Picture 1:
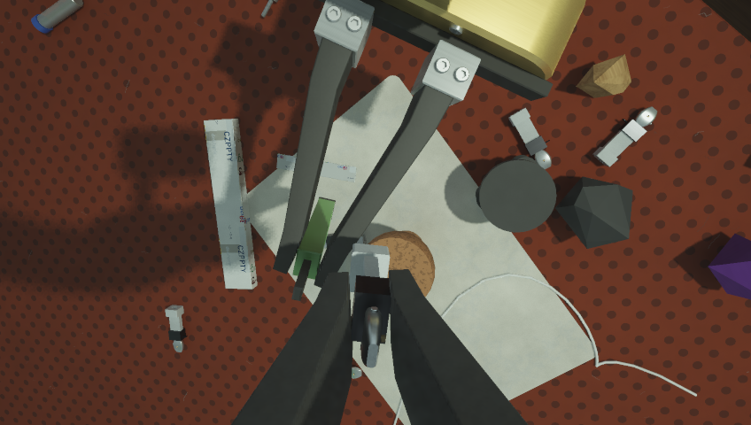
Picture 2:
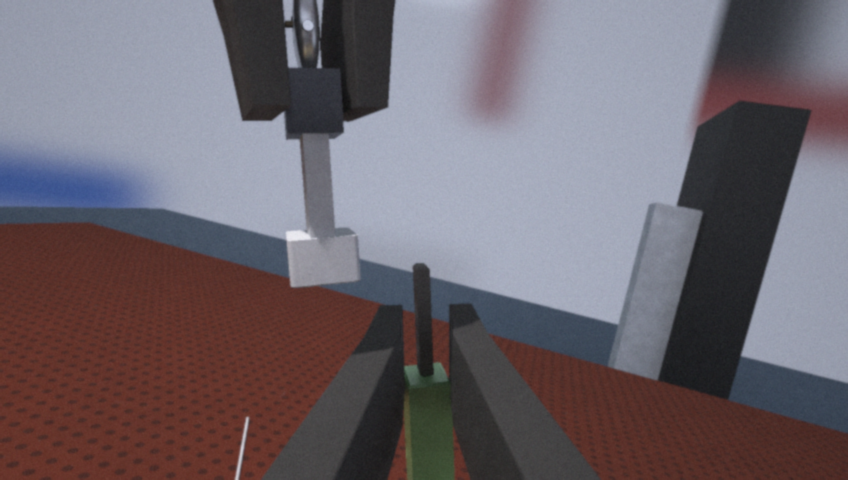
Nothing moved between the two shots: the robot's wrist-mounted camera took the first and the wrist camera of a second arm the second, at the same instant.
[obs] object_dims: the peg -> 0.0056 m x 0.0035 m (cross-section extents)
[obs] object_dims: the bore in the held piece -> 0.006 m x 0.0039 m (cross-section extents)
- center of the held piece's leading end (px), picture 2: (323, 276)
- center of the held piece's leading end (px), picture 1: (368, 263)
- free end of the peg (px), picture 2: (420, 264)
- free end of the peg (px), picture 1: (297, 294)
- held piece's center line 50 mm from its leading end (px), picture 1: (371, 342)

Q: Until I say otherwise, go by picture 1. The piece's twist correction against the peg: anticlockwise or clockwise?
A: The twist correction is clockwise.

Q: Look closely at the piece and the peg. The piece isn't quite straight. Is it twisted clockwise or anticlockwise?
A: anticlockwise
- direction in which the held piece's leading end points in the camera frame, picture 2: [0.04, 0.99, 0.15]

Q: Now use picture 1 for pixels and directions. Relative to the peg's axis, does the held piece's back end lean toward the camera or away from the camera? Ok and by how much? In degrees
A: 0°
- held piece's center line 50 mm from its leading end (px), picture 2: (304, 13)
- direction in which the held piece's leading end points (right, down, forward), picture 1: [-0.03, -0.27, 0.96]

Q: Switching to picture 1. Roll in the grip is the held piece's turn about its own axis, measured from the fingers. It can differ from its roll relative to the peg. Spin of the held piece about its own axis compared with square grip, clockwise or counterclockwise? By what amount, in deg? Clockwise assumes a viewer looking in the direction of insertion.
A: clockwise, 9°

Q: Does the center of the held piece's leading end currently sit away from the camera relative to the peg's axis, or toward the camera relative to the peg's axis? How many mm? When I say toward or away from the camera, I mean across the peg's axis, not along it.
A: toward, 18 mm

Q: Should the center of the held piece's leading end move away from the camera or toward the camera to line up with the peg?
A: away

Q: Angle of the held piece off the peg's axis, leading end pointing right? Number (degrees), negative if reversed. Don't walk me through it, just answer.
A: 0
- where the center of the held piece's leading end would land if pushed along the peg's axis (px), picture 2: (324, 291)
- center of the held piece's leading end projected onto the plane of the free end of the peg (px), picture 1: (368, 260)
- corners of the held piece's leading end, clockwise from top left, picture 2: (289, 272), (350, 266), (361, 281), (291, 289)
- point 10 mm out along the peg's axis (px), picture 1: (292, 307)
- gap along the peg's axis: 3 mm
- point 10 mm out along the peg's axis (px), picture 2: (419, 224)

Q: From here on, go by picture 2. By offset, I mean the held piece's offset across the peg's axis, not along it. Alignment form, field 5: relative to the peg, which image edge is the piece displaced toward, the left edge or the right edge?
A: Left edge

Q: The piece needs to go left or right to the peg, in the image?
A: Right
